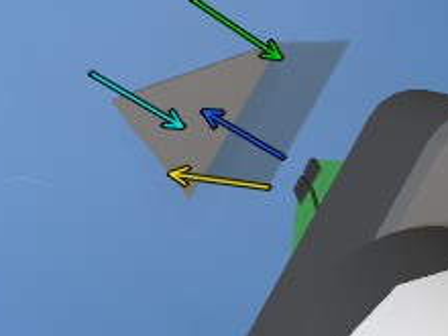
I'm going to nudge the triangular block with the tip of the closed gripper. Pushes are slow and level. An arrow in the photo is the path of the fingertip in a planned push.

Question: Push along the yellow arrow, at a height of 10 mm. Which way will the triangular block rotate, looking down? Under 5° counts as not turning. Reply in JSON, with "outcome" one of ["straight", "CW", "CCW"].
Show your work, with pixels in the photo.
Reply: The push goes from (268, 187) to (170, 173).
In the photo, it goes mostly left.
The center of mass is at (195, 109).
The push's line passes below the center of mass.
Pushing left, below the center of mass, turns it clockwise.
Answer: {"outcome": "CW"}
